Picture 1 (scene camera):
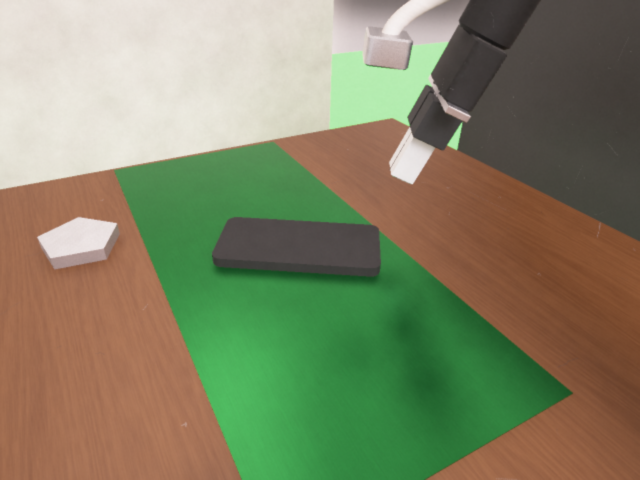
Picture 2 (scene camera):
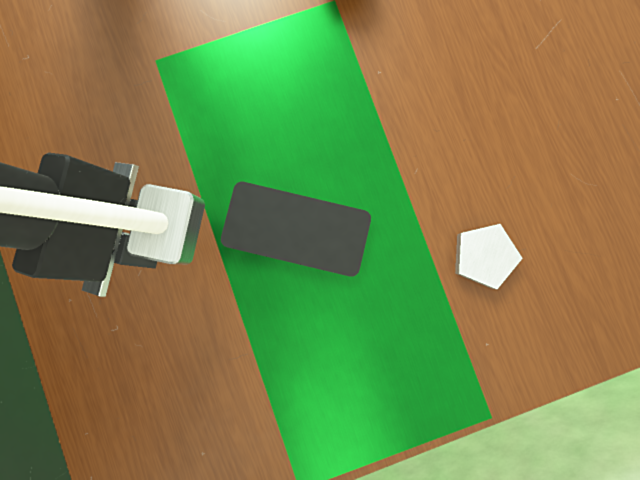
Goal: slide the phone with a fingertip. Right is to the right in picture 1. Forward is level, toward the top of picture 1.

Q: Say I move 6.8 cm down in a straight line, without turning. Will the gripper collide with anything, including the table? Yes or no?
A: Yes
